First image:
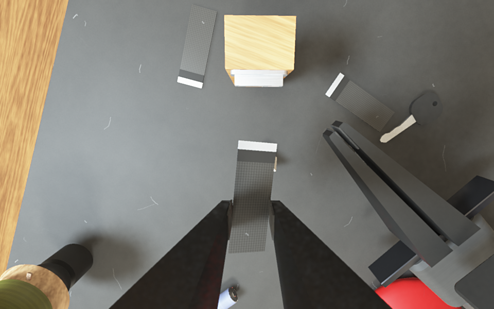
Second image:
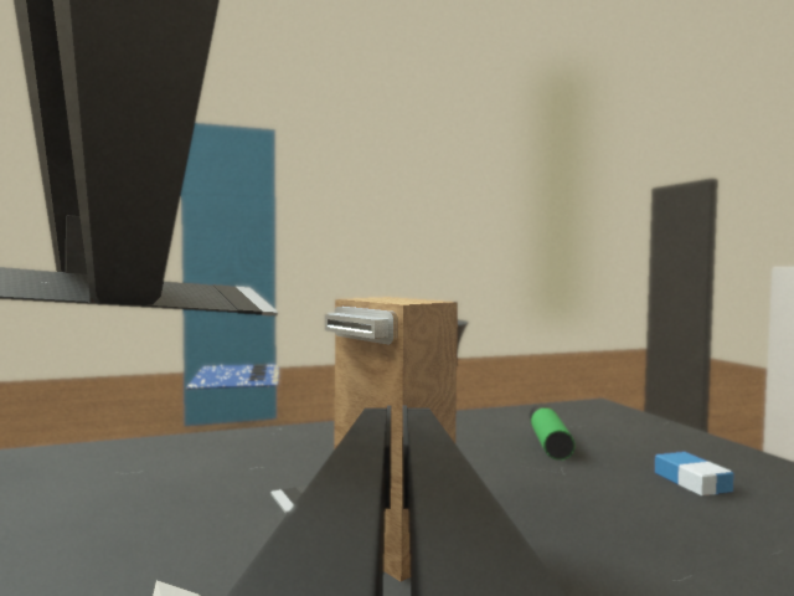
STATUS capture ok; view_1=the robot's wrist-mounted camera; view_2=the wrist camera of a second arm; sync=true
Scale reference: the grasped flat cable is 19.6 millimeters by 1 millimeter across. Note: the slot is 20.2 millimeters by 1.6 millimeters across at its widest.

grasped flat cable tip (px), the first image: (258, 142)
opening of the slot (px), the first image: (258, 86)
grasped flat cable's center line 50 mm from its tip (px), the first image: (248, 238)
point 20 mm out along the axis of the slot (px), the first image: (258, 126)
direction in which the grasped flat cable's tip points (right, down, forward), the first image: [0.10, -0.99, -0.11]
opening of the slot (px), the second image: (348, 325)
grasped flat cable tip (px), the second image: (262, 301)
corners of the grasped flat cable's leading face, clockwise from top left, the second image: (249, 287), (278, 312), (277, 316), (249, 291)
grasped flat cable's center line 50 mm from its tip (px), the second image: (29, 284)
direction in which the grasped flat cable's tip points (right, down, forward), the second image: [0.80, 0.07, 0.60]
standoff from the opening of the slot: 27.1 mm
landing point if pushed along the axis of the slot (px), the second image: (348, 297)
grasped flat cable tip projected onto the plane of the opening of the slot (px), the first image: (259, 84)
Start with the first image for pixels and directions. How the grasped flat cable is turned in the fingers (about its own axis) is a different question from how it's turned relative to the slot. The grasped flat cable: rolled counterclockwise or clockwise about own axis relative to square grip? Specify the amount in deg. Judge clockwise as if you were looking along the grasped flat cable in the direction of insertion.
clockwise, 17°
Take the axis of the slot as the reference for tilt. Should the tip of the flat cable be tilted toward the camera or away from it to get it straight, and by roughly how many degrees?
Toward the camera, 6°
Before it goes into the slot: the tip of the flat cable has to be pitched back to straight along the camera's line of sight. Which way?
Toward the lens
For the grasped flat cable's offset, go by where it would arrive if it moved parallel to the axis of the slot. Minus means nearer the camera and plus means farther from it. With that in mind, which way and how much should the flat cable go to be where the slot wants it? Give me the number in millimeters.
+8.0 mm
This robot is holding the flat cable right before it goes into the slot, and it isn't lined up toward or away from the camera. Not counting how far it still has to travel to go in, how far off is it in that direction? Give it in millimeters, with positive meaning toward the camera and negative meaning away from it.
+8.0 mm
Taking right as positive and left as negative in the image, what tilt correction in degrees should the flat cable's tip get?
-5°
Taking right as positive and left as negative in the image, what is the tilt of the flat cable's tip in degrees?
5°
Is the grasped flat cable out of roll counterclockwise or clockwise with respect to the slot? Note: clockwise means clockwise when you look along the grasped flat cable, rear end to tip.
clockwise
